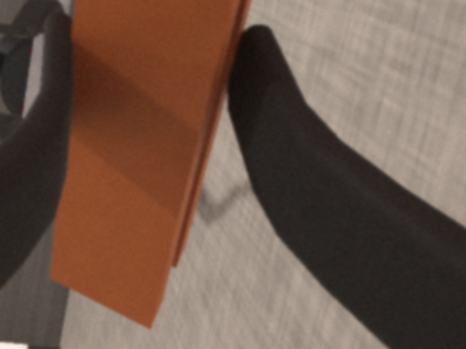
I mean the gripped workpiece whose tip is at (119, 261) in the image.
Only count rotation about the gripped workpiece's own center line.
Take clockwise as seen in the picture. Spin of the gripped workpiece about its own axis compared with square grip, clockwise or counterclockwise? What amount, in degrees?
25° clockwise

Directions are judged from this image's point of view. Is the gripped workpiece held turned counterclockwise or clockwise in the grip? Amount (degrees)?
25° clockwise

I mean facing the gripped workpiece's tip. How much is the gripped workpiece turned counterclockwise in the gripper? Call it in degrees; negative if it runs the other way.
25

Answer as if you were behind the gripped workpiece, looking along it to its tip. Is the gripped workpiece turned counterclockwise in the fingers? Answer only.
no
